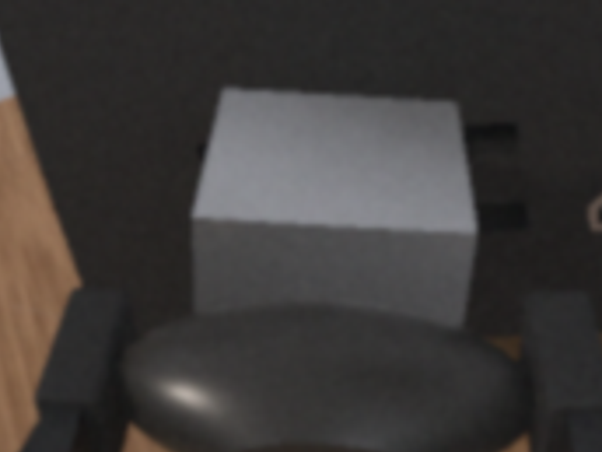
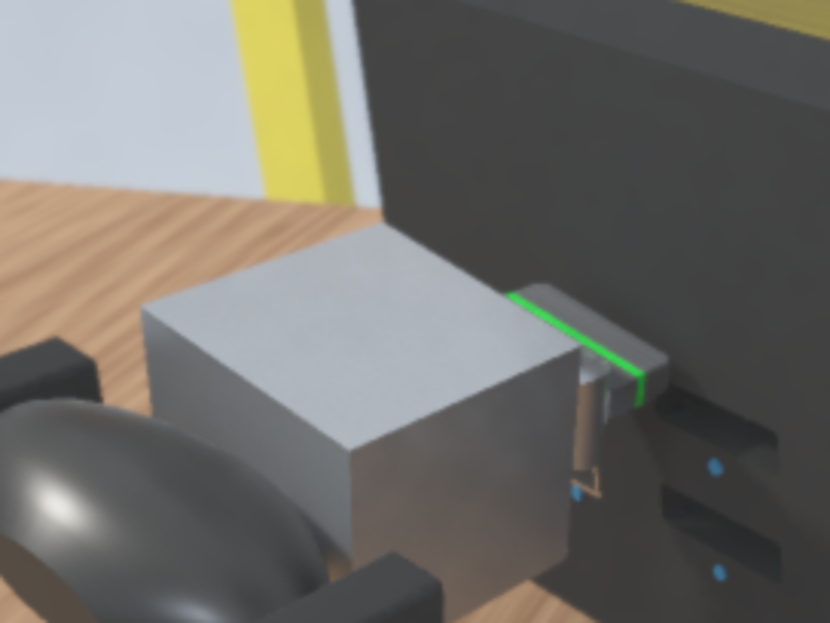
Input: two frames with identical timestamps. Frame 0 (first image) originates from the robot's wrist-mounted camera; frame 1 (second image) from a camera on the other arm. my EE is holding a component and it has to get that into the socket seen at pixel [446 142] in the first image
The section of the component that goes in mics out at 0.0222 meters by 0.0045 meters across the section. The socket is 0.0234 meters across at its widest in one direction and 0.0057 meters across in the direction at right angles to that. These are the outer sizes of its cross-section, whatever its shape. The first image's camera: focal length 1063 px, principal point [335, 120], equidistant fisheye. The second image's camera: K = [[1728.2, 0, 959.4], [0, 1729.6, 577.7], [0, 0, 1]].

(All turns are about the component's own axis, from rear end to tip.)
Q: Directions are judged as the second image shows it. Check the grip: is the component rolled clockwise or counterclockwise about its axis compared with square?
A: clockwise
